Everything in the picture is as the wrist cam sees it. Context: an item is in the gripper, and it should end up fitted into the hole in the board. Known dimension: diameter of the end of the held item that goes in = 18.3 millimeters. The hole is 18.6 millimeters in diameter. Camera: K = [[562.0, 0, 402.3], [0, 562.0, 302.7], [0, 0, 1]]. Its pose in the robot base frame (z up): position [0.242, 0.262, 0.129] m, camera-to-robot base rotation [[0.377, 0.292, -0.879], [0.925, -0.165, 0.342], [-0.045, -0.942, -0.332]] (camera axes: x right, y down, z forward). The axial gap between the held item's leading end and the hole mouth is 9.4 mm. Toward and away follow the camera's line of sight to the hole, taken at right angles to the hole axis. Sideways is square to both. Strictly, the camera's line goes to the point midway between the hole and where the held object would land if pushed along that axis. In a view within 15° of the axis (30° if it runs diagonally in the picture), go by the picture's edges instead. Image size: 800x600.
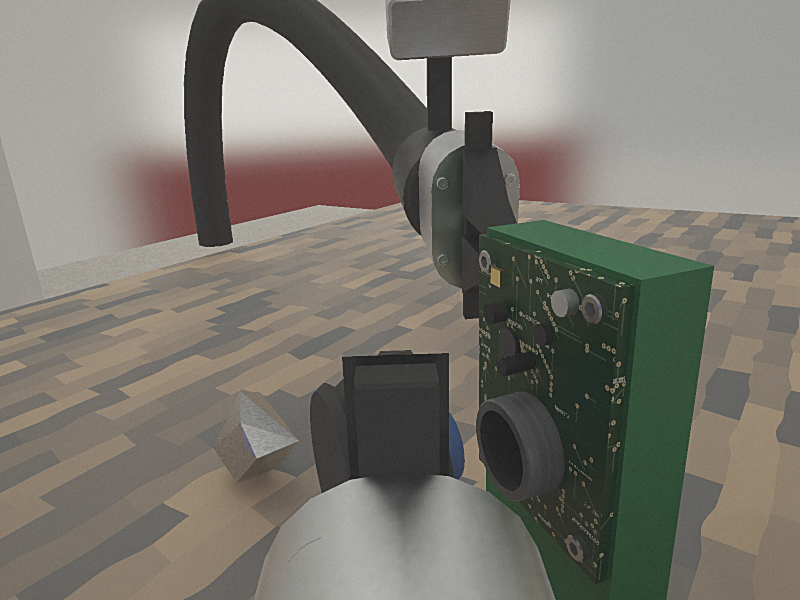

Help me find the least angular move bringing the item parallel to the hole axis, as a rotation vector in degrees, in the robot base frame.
[1, 0, 0]
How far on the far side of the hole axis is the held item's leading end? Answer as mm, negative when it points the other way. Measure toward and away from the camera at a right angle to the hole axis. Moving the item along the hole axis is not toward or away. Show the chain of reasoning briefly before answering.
Tip at (447, 441), hole at (500, 450)
Gap along the axis ≈ 9.4 mm
Pushed straight in, it lands at (481, 432)
Its miss has a component of 12.1 px farther from the camera
Scale that way ≈ 1.81 px/mm
Offset = 12.1 / 1.81 = 6.7 mm
=> 6.7
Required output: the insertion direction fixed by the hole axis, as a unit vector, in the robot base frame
[0.00, 1.00, 0.00]
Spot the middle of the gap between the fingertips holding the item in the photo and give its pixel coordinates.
(398, 435)
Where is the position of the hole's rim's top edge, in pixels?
(487, 410)
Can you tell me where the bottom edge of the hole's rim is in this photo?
(512, 490)
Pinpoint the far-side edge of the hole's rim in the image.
(484, 454)
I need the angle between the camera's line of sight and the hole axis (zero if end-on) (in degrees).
64 degrees
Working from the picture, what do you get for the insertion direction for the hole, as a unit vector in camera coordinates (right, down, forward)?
[0.92, -0.17, 0.34]
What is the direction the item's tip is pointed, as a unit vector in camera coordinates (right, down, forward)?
[0.93, -0.15, 0.35]
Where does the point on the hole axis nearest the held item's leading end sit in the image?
(464, 460)
